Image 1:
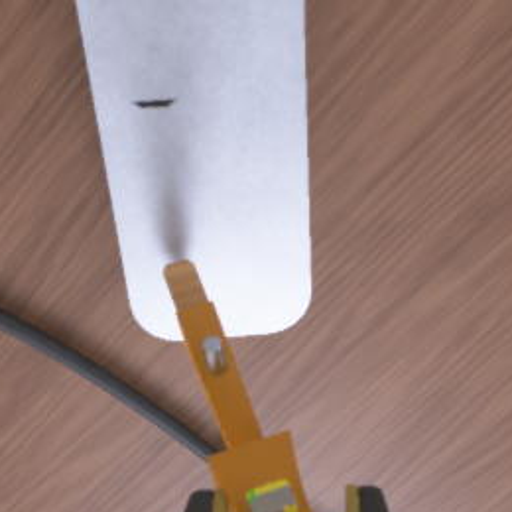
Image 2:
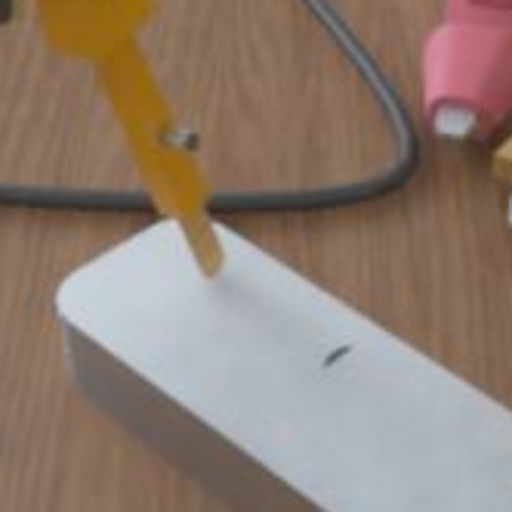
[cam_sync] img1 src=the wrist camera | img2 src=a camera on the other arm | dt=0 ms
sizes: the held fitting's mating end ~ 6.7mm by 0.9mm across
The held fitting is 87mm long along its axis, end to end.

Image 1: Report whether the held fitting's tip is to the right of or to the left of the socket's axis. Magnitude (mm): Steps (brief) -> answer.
Tip at (175, 262), socket at (153, 104)
Gap along the axis ≈ 0.5 mm
Pushed straight in, it lands at (175, 261)
Its miss has a component of 18.7 px right
Scale that way ≈ 5.25 px/mm
Offset = 18.7 / 5.25 = 3.6 mm
So: Right, 3.6 mm
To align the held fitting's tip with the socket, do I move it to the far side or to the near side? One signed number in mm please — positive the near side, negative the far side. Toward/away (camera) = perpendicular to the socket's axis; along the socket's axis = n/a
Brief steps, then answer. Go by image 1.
Image 1: tip at (175, 262), socket at (153, 104)
Image 2: tip at (216, 271), socket at (337, 353)
Let g be the gap along the axis, d the offset away from image 1's camera, and s the offset to the right in image 1
s ≈ 3.6 mm
In image 1 it looks 29.3 mm out along the axis: 0.37 g + 0.93 d - 0.02 s = 29.3
In image 2 it looks 15.0 mm out along the axis: 0.72 g + 0.52 d - 0.46 s = 15.0
Solving: g = 0.5 mm, d = 31.4 mm
So: 31.4
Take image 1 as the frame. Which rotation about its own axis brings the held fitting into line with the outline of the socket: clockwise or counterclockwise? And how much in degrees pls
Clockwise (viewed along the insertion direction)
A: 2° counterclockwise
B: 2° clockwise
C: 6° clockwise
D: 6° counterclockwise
C
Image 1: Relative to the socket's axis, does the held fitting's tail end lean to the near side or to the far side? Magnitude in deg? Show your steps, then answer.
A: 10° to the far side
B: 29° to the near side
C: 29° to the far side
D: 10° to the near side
Tip at (175, 262)
50 mm back along its center line: (246, 446)
If it were straight, that would be at (181, 416)
The difference has a component of 38.8 px to the far side
At about 4.5 px/mm, that's 38.8 / 4.5 = 8.6 mm
Its tail end leans asin(8.6 / 50) = 10° that way, so its tip points to the near side
So: A
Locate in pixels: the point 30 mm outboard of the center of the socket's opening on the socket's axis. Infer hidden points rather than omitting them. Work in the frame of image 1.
(153, 180)
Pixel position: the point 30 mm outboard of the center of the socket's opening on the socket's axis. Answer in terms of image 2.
(340, 222)
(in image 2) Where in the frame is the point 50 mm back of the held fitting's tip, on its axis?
(114, 50)
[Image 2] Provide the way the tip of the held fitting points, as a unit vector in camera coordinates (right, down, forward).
[0.23, 0.66, 0.71]
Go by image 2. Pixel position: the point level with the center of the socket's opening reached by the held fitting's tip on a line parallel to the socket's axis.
(216, 273)
